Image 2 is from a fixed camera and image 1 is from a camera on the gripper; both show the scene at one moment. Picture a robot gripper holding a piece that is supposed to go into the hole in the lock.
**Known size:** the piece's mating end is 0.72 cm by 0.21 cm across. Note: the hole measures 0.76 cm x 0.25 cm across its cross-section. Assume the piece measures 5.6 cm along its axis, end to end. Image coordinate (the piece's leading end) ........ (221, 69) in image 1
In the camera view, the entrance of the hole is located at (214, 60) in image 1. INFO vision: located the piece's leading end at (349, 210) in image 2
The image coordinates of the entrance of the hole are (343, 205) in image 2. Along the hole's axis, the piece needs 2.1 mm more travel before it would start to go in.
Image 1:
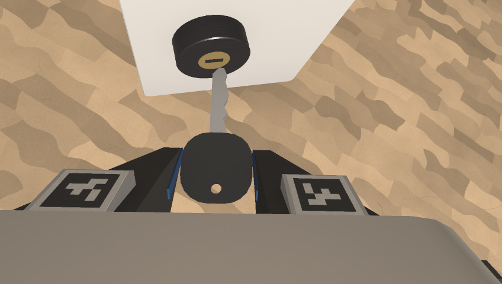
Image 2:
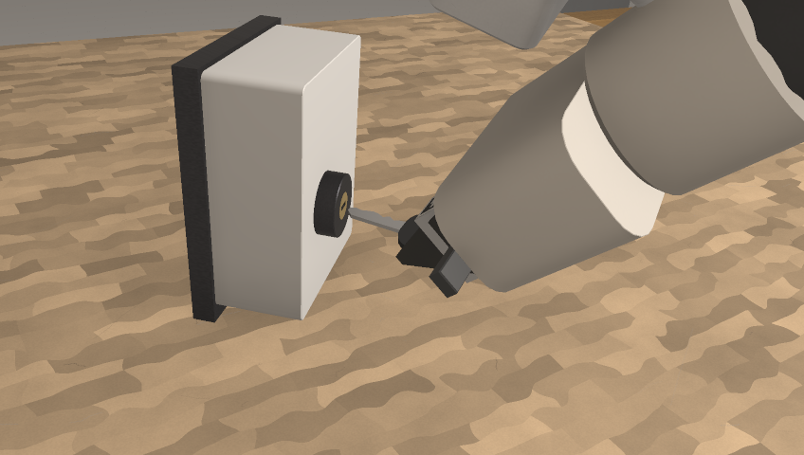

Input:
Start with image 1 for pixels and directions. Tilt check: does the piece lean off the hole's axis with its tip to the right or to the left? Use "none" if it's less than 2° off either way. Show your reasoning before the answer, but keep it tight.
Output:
Tip at (221, 69)
50 mm back along its center line: (216, 186)
If it were straight, that would be at (247, 183)
The difference has a component of 31.1 px to the left
At about 2.61 px/mm, that's 31.1 / 2.61 = 11.9 mm
Its rear end leans asin(11.9 / 50) = 14° that way, so its tip points to the right
=> right
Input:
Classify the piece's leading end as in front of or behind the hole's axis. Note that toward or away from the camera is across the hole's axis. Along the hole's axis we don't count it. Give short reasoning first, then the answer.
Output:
Image 1: tip at (221, 69), hole at (214, 60)
Image 2: tip at (349, 210), hole at (343, 205)
Let g be the gap along the axis, d the offset away from image 1's camera, and s the offset to the right in image 1
s ≈ 2.2 mm
In image 1 it looks 4.0 mm out along the axis: 0.87 g + 0.49 d - 0.01 s = 4.0
In image 2 it looks 1.8 mm across the axis (down is positive): 0.73 d - 0.68 s = 1.8
Solving: g = 2.1 mm, d = 4.5 mm
=> behind
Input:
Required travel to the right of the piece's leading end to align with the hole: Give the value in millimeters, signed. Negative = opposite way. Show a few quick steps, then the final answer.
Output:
Tip at (221, 69), hole at (214, 60)
Gap along the axis ≈ 2.1 mm
Pushed straight in, it lands at (220, 64)
Its miss has a component of 5.3 px to the right
Scale that way ≈ 2.38 px/mm
Offset = 5.3 / 2.38 = 2.2 mm
=> -2.2
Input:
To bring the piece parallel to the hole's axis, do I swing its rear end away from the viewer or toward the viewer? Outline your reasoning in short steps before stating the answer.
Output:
If it were straight, the piece would be seen about 62° from end-on
It's seen about 60° from end-on
Its rear end leans 62 - 60 = 2° toward the viewer, so its tip points away from the viewer
=> away
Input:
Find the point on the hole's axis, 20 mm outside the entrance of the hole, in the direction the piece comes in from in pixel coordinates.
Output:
(224, 105)
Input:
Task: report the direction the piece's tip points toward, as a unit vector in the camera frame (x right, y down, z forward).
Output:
[0.01, -0.96, 0.28]
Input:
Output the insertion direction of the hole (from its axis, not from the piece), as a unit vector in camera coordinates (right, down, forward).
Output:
[-0.23, -0.95, 0.22]
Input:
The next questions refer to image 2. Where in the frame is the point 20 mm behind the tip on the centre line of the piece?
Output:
(386, 222)
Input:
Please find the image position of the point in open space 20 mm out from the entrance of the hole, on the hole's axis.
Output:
(384, 212)
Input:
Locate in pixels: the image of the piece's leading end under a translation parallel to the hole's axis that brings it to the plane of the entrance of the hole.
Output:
(345, 209)
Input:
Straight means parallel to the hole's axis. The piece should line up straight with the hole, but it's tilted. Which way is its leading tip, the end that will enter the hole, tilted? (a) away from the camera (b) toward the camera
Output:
a
